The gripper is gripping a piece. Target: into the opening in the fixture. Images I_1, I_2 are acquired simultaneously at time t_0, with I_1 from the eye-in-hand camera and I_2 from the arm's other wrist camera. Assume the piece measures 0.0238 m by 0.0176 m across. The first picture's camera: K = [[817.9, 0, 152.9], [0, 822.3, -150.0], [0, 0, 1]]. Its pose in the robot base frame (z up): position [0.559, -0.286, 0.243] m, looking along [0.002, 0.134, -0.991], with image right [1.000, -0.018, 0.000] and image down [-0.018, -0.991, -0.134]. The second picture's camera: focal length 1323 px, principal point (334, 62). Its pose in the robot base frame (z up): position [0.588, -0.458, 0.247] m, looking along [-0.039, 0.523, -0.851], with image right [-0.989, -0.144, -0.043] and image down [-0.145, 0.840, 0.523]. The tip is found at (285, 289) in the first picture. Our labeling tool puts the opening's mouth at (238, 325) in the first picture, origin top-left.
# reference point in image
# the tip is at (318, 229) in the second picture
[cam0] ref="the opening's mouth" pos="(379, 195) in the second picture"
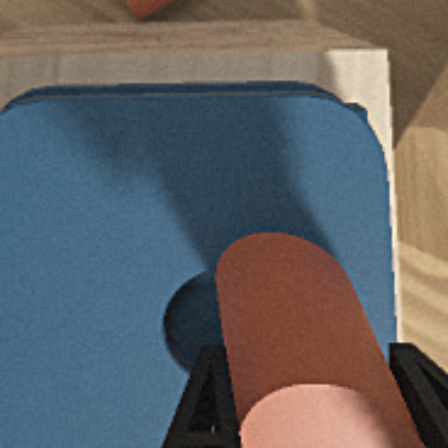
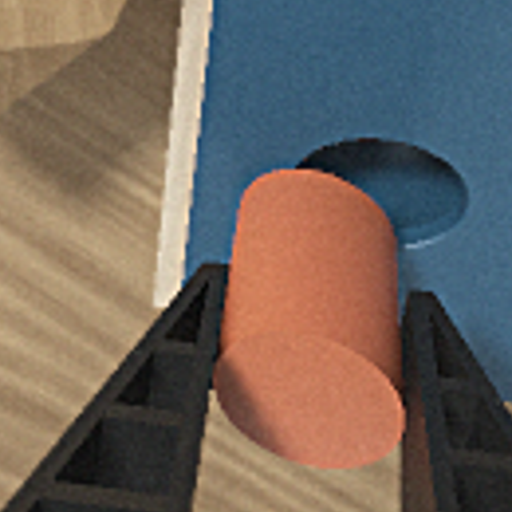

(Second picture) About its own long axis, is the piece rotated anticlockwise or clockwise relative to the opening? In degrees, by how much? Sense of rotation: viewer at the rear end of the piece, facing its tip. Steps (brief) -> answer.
Across its tip, its midline runs from (247, 189) to (387, 268)
Matched to the opening, that would run from (235, 218) to (399, 240)
So it's rolled about 24° clockwise
Answer: Clockwise, 24°

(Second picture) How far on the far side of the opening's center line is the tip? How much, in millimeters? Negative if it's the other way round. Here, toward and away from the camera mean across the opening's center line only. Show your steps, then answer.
The second picture: tip at (318, 229), opening at (379, 195)
The first picture: tip at (285, 289), opening at (238, 325)
Let g be the gap along the axis, d the offset away from the second picture's camera, and s the offset to the right in the second picture
s ≈ -8.4 mm
In the second picture it looks 5.0 mm out along the axis: 0.61 g + 0.8 d + 0.03 s = 5.0
In the first picture it looks -3.3 mm out along the axis: 0.39 g - 0.92 d - 0.1 s = -3.3
Solving: g = 1.7 mm, d = 5.2 mm
Answer: 5.2

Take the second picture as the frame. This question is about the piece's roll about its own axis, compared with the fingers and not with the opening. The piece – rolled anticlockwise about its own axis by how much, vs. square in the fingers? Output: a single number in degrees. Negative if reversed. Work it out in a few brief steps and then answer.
Across its tip, its midline runs from (247, 189) to (387, 268)
Square in the fingers, that would run from (235, 218) to (399, 241)
So it's rolled about 24° clockwise
Answer: -24

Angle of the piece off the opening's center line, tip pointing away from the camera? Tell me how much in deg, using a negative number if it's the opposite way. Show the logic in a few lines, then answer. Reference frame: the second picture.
If it were straight, the piece would be seen about 39° from end-on
It's seen about 31° from end-on
Its rear end leans 39 - 31 = 8° nearer to the camera, so its tip points further from the camera
Answer: 8

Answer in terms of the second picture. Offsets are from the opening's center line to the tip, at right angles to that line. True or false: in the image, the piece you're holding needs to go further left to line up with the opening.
False

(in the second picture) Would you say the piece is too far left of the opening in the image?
Yes
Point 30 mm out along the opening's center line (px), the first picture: (262, 428)
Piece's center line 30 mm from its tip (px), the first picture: (322, 416)
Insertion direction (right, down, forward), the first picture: [0.00, 0.13, 0.99]
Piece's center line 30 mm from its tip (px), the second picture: (311, 359)
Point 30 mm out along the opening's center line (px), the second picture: (375, 346)
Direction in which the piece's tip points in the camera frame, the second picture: [0.02, -0.41, 0.91]
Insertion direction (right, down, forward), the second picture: [0.04, -0.52, 0.85]
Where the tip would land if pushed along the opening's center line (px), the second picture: (318, 221)
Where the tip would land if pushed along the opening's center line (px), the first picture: (283, 285)
